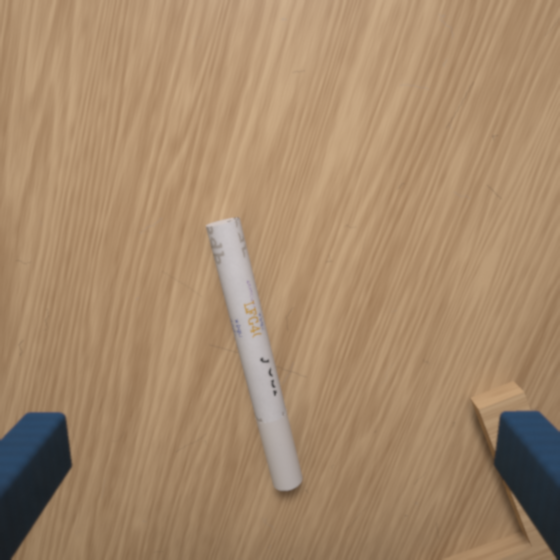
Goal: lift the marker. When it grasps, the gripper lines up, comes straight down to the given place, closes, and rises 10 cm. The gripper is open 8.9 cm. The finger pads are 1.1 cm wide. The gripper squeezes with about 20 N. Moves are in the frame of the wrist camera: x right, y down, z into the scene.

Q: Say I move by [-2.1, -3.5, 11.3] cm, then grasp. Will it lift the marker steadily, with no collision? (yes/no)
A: no
